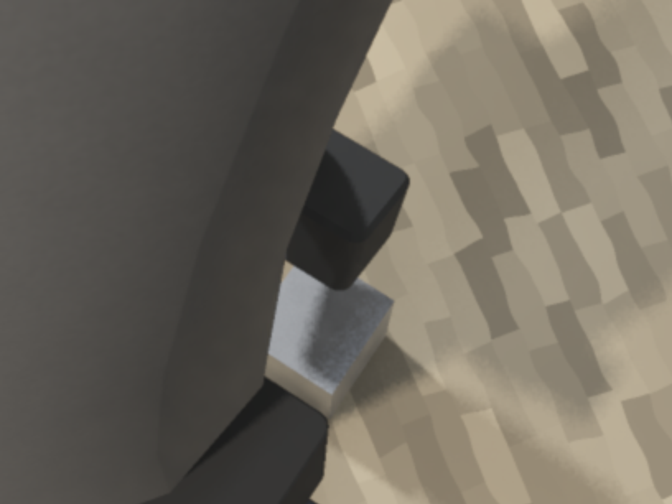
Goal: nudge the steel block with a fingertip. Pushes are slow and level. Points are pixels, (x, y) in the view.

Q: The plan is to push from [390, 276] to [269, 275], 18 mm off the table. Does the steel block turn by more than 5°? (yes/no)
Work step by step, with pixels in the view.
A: In the view, it goes mostly left.
The center of mass is at [318, 336].
The push's line passes above the center of mass.
Pushing left, above the center of mass, turns it counterclockwise.
Answer: yes
